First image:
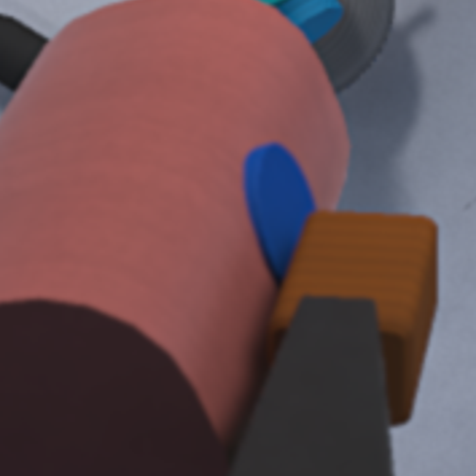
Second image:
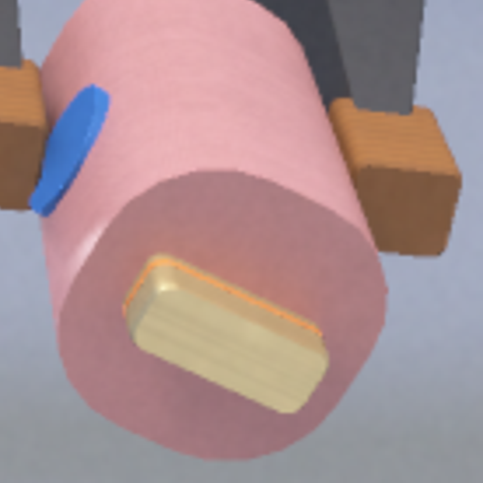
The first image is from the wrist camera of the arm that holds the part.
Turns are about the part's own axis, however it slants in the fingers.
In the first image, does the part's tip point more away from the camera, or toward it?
Away
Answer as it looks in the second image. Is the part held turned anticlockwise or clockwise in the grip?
Clockwise
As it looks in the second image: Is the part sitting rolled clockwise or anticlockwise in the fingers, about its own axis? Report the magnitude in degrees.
20° clockwise
